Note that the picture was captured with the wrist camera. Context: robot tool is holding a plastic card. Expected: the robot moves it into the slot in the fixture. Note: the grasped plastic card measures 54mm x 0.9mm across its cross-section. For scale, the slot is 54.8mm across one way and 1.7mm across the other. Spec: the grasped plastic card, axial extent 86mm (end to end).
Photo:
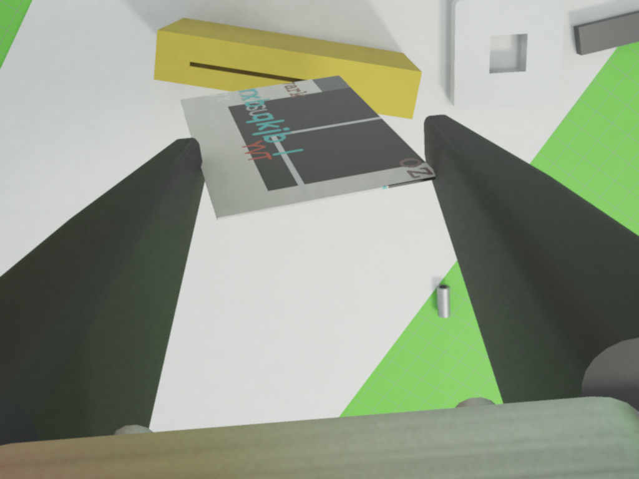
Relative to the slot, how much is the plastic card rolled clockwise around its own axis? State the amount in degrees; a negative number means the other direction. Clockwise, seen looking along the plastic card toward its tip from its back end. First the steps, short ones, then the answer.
Across its tip, its midline runs from [184, 100] to [334, 77]
Matched to the slot, that would run from [183, 81] to [333, 95]
So it's rolled about 14° counterclockwise
=> -14
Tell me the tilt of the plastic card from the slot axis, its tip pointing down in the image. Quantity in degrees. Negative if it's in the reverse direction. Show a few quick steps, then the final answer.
Tip at [261, 88]
50 mm back along its center line: [295, 142]
If it were straight, that would be at [249, 119]
The difference has a component of 24.6 px down in the image
At about 3.63 px/mm, that's 24.6 / 3.63 = 6.8 mm
Its back end leans asin(6.8 / 50) = 8° that way, so its tip points up in the image
=> -8
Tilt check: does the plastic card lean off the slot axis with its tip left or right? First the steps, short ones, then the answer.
Tip at [261, 88]
50 mm back along its center line: [295, 142]
If it were straight, that would be at [249, 119]
The difference has a component of 45.4 px right
At about 3.68 px/mm, that's 45.4 / 3.68 = 12.3 mm
Its back end leans asin(12.3 / 50) = 14° that way, so its tip points left
=> Left
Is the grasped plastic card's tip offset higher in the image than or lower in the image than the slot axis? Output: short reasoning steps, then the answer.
Tip at [261, 88], slot at [260, 74]
Gap along the axis ≈ 43.4 mm
Pushed straight in, it lands at [268, 69]
Its miss has a component of 5.2 px up in the image
Scale that way ≈ 2.61 px/mm
Offset = 5.2 / 2.61 = 2.0 mm
=> Higher
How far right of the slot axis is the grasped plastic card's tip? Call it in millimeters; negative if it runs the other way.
3.2
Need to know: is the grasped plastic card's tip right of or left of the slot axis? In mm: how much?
Right, 3.2 mm
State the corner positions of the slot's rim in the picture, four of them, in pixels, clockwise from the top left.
[191, 61], [328, 83], [327, 87], [191, 66]
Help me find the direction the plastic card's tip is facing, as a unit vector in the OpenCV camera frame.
[-0.26, -0.47, 0.84]
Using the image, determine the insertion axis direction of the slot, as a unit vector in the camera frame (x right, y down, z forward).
[-0.01, -0.36, 0.93]
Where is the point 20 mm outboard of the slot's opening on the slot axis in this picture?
[256, 83]
